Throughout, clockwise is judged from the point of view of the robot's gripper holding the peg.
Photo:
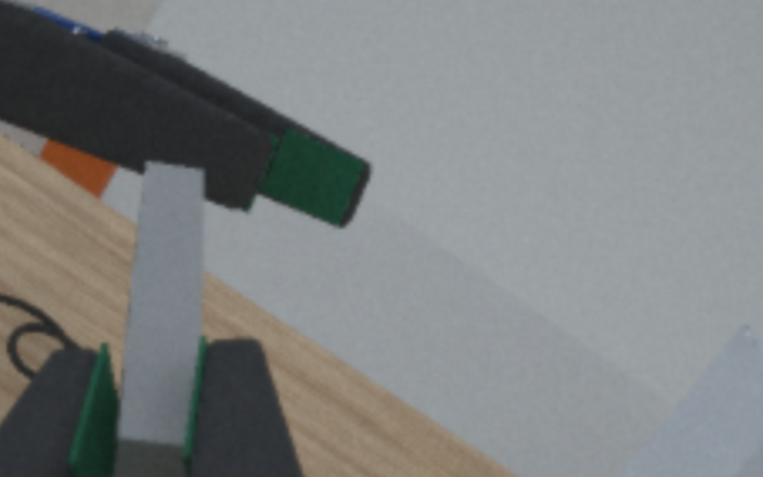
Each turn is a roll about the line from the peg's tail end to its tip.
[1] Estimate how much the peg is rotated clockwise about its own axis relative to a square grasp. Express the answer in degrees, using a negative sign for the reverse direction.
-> 16.0
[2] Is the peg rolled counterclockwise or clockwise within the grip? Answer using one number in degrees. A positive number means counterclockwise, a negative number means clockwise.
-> -16.0
